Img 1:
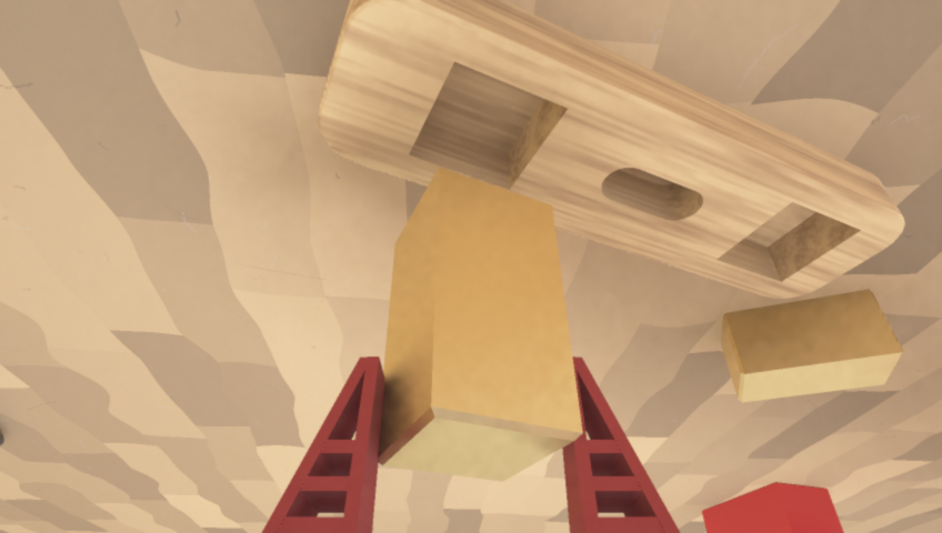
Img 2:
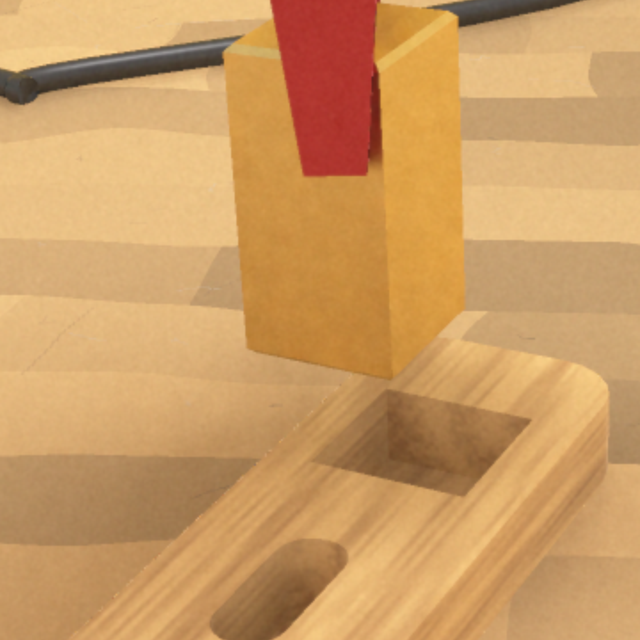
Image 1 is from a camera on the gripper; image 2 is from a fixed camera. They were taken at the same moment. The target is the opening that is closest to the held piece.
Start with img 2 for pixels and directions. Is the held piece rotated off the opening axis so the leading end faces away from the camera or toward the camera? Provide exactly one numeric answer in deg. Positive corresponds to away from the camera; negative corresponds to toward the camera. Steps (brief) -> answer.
Leading end at (357, 334)
10 mm back along its center line: (353, 256)
If it were straight, that would be at (354, 256)
The difference has a component of 0.3 px toward the camera
At about 3.65 px/mm, that's 0.3 / 3.65 = 0.1 mm
Its tail end leans asin(0.1 / 10) = 1° that way, so its leading end points away from the camera
=> 1
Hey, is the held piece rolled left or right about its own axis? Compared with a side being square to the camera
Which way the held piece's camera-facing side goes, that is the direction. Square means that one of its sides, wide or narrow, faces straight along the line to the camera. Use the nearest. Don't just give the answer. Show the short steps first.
Across its leading end, its midline runs from (293, 321) to (424, 347)
Square to the camera, that would run from (283, 337) to (431, 330)
So it's rolled about 29° left
=> Left
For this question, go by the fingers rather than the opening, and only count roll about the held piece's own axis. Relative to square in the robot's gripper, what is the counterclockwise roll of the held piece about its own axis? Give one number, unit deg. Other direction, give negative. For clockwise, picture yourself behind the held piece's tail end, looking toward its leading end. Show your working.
Across its leading end, its midline runs from (293, 321) to (424, 347)
Square in the fingers, that would run from (283, 335) to (431, 332)
So it's rolled about 26° clockwise
=> -26
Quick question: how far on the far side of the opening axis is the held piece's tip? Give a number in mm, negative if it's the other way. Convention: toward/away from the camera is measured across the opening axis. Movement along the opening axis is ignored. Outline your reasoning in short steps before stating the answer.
Img 2: leading end at (357, 334), opening at (423, 440)
Img 1: leading end at (470, 221), opening at (485, 132)
Let g be the gap along the axis, d the offset away from img 2's camera, and s the offset to the right in img 2
s ≈ -7.3 mm
In img 2 it looks 12.6 mm out along the axis: 0.87 g + 0.49 d + 0.01 s = 12.6
In img 1 it looks -2.8 mm across the axis (right is positive): -1.0 d = -2.8
Solving: g = 13.0 mm, d = 2.8 mm
=> 2.8
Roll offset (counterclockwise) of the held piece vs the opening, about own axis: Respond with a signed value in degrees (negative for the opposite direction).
0
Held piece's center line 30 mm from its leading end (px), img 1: (472, 395)
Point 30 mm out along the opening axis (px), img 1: (489, 279)
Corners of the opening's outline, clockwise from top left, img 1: (454, 61), (568, 108), (509, 189), (408, 154)
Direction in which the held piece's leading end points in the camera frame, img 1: [-0.01, -0.80, 0.60]
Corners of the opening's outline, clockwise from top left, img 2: (310, 461), (386, 388), (533, 419), (464, 497)
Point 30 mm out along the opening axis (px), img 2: (417, 207)
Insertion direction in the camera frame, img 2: [0.04, 0.89, 0.46]
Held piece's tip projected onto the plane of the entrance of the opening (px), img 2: (361, 430)
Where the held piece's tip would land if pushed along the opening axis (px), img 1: (470, 166)
